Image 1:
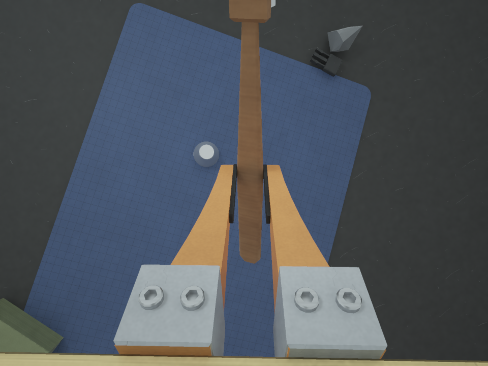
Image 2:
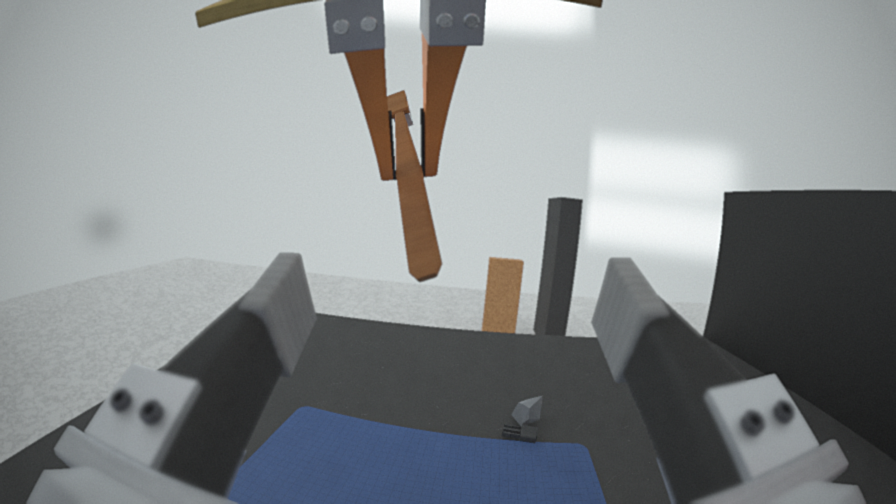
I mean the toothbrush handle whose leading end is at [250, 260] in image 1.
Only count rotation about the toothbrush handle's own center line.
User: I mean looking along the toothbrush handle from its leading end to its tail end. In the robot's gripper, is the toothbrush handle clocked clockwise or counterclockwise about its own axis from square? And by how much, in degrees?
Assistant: counterclockwise, 18°
